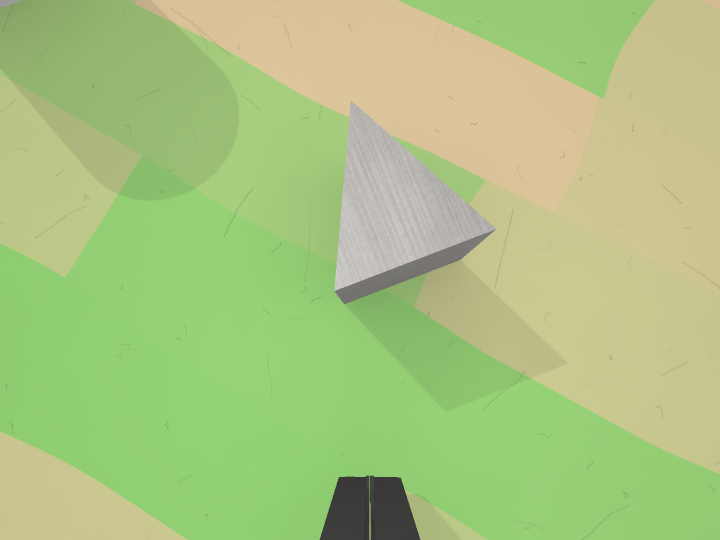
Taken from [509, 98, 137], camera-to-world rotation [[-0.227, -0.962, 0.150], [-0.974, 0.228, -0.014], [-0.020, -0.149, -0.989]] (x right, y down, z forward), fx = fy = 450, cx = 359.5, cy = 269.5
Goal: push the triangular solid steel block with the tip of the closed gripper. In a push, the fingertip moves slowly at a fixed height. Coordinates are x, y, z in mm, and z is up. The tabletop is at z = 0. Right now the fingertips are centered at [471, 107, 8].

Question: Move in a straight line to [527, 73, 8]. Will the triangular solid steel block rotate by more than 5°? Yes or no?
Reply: Yes

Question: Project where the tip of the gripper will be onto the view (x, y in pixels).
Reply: [440, 254]
